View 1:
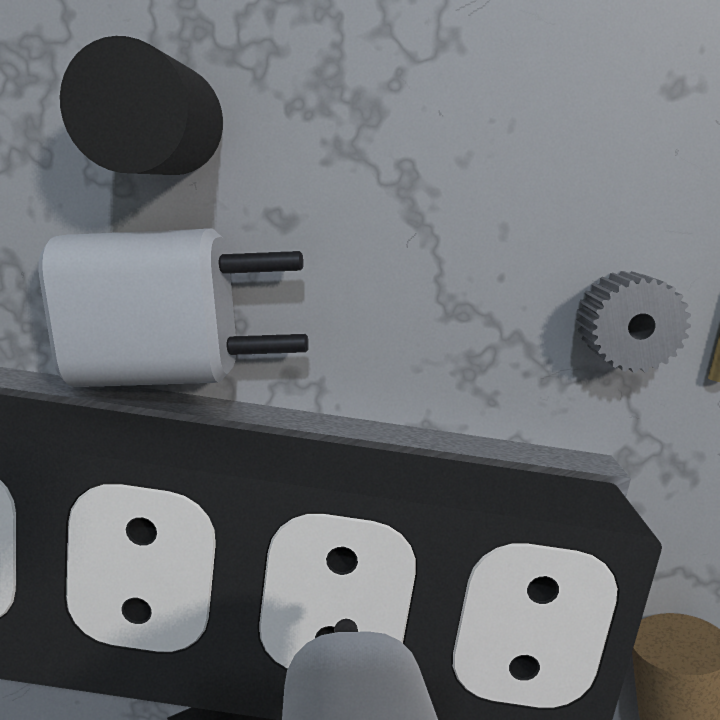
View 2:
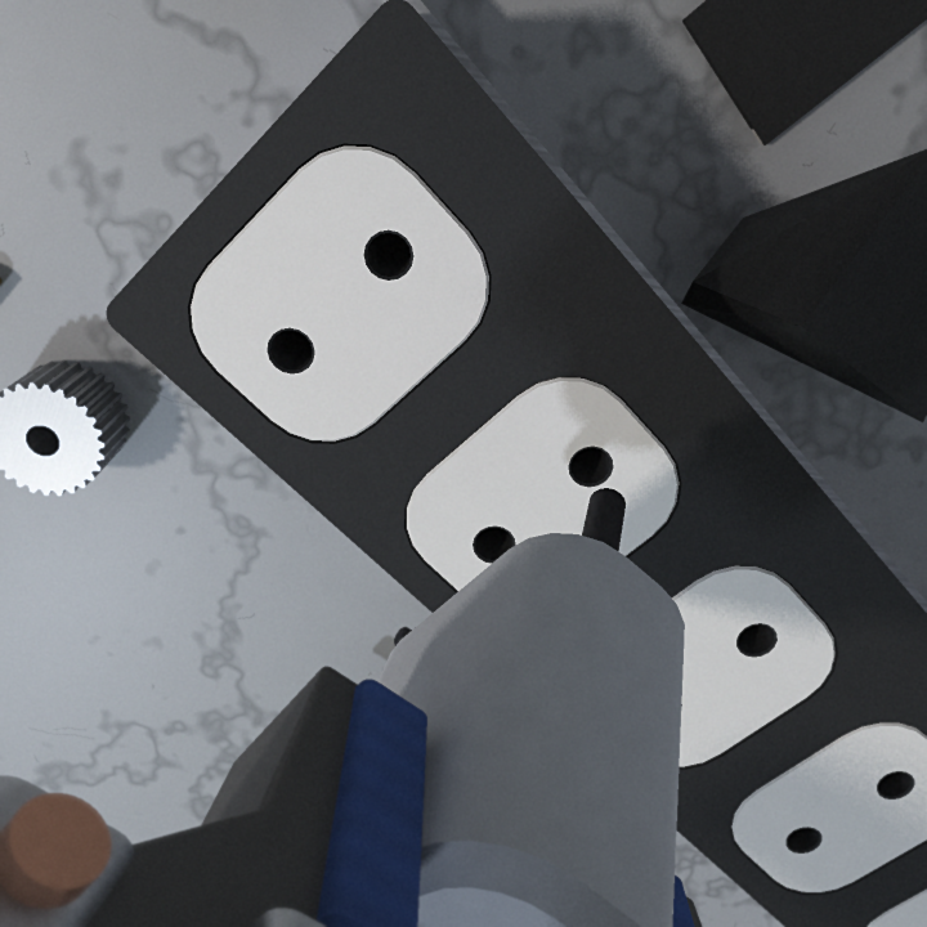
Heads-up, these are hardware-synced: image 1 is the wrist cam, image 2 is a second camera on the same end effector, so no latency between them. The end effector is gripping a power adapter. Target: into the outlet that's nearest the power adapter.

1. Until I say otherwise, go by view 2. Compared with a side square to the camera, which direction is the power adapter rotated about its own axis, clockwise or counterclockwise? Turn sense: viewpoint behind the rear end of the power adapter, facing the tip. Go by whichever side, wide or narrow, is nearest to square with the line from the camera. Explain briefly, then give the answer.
Across its tip, its midline runs from (542, 533) to (567, 553)
Square to the camera, that would run from (539, 539) to (571, 547)
So it's rolled about 30° clockwise
So: Clockwise
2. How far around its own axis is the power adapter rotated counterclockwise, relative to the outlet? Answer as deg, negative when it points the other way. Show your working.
Across its tip, its midline runs from (542, 533) to (567, 553)
Matched to the outlet, that would run from (544, 532) to (565, 554)
So it's rolled about 7° counterclockwise
So: 7
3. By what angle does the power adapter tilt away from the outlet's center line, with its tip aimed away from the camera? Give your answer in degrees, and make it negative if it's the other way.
-4
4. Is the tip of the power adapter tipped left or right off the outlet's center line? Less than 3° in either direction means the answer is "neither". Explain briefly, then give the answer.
Tip at (555, 543)
30 mm back along its center line: (508, 723)
If it were straight, that would be at (588, 699)
The difference has a component of 83.9 px left
At about 10.44 px/mm, that's 83.9 / 10.44 = 8.0 mm
Its rear end leans asin(8.0 / 30) = 15° that way, so its tip points right
So: Right
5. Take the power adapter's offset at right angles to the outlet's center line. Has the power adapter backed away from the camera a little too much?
No
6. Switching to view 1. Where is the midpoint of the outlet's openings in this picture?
(336, 600)
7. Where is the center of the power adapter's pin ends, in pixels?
(345, 681)
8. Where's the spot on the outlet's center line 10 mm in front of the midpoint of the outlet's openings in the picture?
(332, 631)
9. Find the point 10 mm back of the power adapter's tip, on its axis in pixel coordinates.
(348, 710)
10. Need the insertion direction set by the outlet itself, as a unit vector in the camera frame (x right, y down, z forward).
[0.04, -0.26, 0.97]
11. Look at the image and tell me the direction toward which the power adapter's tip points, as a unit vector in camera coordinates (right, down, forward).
[-0.07, 0.00, 1.00]
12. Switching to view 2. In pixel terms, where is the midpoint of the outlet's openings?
(541, 506)
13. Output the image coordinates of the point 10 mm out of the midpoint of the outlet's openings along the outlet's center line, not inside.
(548, 539)
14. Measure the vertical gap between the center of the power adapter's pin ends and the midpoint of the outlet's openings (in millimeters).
19.4 mm
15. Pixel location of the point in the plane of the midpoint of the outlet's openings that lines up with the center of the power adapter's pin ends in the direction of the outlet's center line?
(541, 478)
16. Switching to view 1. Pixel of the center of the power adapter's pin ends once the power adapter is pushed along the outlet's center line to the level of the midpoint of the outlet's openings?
(350, 615)
